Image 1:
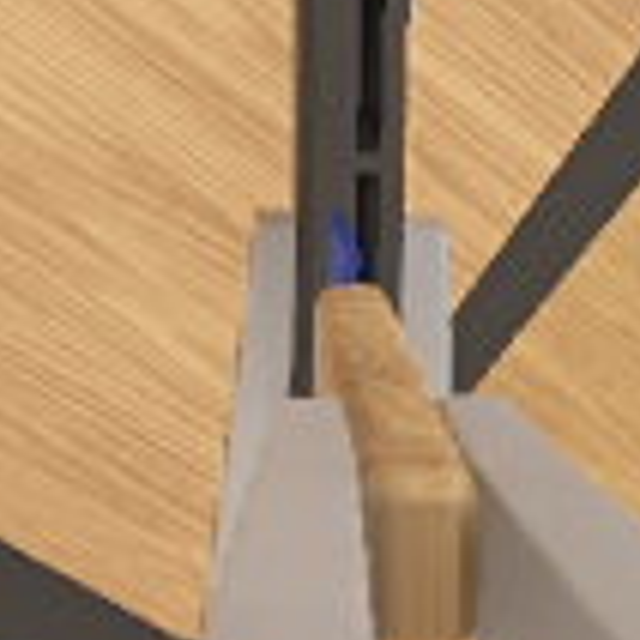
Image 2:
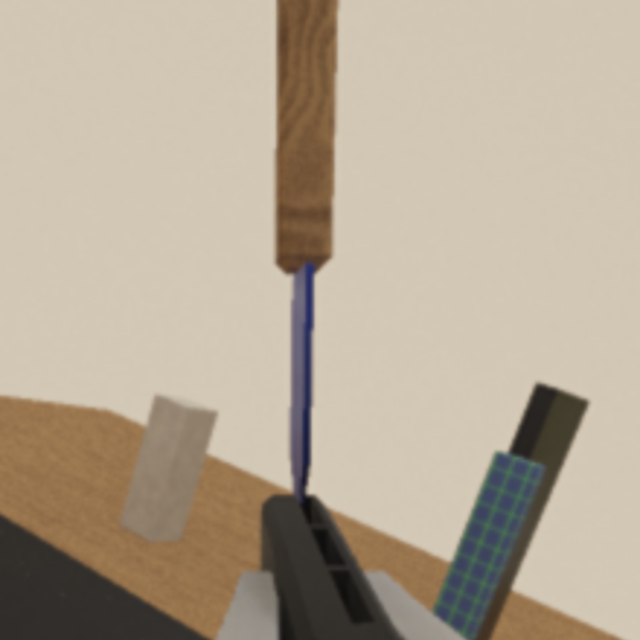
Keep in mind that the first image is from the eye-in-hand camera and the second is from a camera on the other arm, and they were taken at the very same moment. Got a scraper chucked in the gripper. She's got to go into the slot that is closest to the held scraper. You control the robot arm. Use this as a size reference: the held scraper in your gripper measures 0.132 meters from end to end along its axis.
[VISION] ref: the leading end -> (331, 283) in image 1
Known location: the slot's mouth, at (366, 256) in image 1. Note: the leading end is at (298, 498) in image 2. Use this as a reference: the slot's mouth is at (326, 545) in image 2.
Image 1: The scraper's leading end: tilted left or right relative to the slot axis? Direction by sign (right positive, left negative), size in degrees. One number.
-1
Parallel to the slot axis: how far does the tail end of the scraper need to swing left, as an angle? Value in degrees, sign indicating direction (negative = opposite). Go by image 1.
1
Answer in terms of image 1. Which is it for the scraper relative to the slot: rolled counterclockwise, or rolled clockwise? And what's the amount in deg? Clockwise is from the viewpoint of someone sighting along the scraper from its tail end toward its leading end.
0 degrees
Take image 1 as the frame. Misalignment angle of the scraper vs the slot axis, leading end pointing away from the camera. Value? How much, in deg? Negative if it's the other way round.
5
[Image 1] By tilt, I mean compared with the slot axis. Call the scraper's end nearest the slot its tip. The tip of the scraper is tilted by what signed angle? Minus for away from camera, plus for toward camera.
-5°
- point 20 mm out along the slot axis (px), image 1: (376, 291)
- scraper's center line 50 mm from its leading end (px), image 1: (354, 356)
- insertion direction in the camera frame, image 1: [0.02, -0.33, 0.94]
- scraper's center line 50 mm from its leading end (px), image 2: (303, 234)
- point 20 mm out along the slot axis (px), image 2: (330, 449)
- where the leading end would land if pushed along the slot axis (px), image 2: (297, 548)
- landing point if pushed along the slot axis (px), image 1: (327, 266)
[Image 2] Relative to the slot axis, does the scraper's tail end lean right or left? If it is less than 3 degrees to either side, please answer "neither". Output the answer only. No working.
neither
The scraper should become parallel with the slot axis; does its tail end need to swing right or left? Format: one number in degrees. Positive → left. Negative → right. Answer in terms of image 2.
-1
